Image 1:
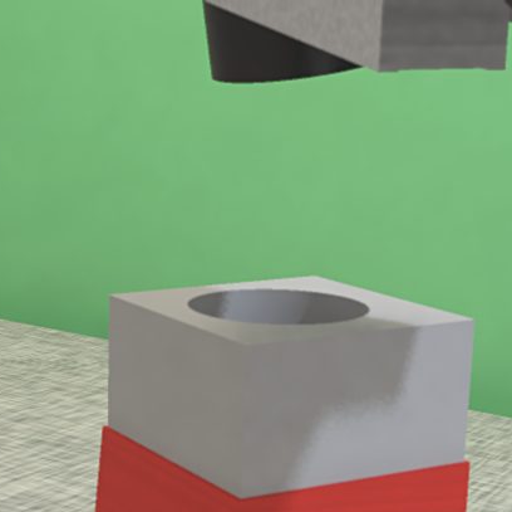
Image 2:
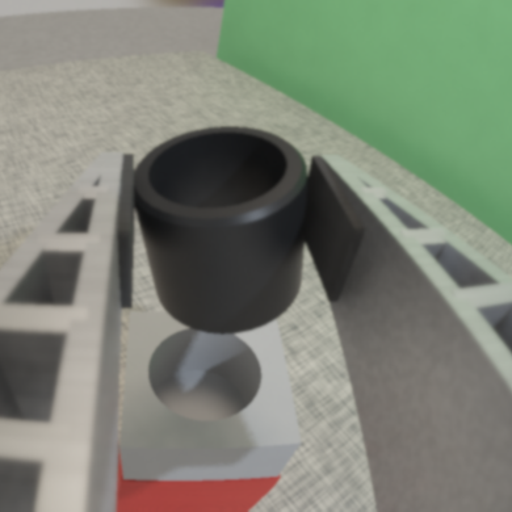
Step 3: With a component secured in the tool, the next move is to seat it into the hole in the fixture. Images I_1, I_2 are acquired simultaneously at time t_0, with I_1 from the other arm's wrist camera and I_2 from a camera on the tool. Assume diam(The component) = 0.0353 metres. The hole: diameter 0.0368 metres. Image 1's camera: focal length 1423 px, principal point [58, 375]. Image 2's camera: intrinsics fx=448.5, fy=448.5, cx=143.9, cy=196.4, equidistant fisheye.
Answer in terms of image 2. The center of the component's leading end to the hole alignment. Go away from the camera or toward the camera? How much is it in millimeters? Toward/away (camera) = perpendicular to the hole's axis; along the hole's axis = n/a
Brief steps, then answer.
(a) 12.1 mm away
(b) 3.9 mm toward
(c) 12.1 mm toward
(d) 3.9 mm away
Image 2: leading end at [228, 274], hole at [205, 370]
Image 1: leading end at [302, 64], hole at [277, 305]
Let g be the gap along the axis, d the offset away from image 2's camera, and s the offset to the right in image 2
s ≈ 1.4 mm
In image 2 it looks 23.2 mm out along the axis: 0.55 g + 0.83 d - 0.01 s = 23.2
In image 1 it looks 46.5 mm out along the axis: 0.98 g + 0.18 d + 0.07 s = 46.5
Solving: g = 48.1 mm, d = -3.9 mm
Answer: d
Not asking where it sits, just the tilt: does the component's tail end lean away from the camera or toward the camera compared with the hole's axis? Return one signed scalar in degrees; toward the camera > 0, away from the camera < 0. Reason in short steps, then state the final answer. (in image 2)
If it were straight, the component would be seen about 46° from end-on
It's seen about 44° from end-on
Its tail end leans 46 - 44 = 2° toward the camera, so its leading end points away from the camera
Answer: 2
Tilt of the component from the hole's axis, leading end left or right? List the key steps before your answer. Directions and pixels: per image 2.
Leading end at [228, 274]
30 mm back along its center line: [217, 167]
If it were straight, that would be at [245, 165]
The difference has a component of 26.8 px left
At about 5.05 px/mm, that's 26.8 / 5.05 = 5.3 mm
Its tail end leans asin(5.3 / 30) = 10° that way, so its leading end points right
Answer: right
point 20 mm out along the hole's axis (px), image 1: [281, 207]
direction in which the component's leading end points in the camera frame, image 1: [0.16, 0.93, 0.33]
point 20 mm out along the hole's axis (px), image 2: [212, 333]
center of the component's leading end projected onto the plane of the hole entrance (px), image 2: [207, 381]
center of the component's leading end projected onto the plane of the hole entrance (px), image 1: [292, 309]
